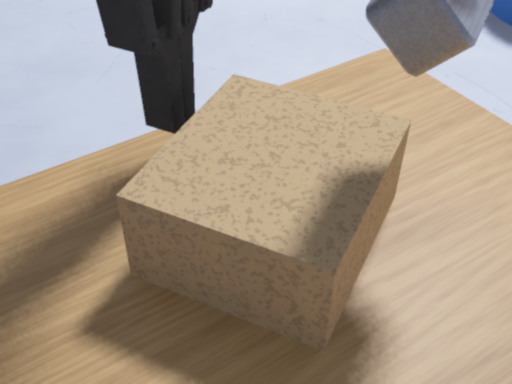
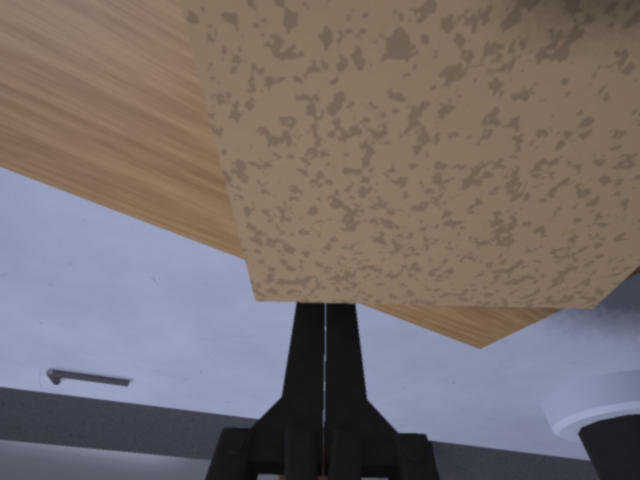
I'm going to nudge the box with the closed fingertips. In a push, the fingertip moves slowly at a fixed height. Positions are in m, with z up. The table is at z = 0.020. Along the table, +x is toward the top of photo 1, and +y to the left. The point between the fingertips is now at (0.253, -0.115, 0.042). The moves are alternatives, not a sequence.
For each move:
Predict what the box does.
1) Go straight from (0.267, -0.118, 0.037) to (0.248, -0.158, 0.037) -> It slides, and turns clockwise by about 20° (seen from above).
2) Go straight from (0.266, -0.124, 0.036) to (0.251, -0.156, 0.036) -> It slides, and turns clockwise by about 15° (seen from above).
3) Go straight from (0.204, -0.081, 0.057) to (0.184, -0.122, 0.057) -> It slides, and turns counterclockwise by about 15° (seen from above).
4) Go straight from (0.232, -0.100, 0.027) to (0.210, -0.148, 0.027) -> It slides along with almost no turn.
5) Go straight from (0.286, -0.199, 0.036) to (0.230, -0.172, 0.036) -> It slides along with almost no turn.
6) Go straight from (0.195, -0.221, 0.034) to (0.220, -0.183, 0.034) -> It slides, and turns counterclockwise by about 20° (seen from above).
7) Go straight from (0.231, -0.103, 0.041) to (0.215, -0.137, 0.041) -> It slides along with almost no turn.
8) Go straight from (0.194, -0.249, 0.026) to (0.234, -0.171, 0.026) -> It slides, and turns counterclockwise by about 30° (seen from above).
